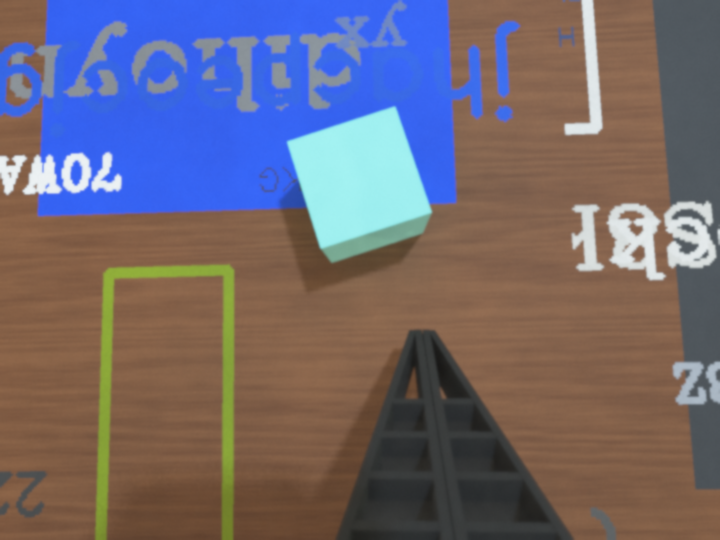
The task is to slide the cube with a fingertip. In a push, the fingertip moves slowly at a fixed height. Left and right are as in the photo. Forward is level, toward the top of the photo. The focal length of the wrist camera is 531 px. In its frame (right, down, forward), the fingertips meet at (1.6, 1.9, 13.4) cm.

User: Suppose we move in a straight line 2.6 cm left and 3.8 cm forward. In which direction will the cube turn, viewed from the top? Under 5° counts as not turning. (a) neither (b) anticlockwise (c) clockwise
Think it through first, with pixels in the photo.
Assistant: The push goes from (421, 346) to (318, 201).
In the photo, it goes mostly up.
The center of mass is at (360, 191).
The push's line passes left of the center of mass.
Pushing up, left of the center of mass, turns it clockwise.
Answer: c
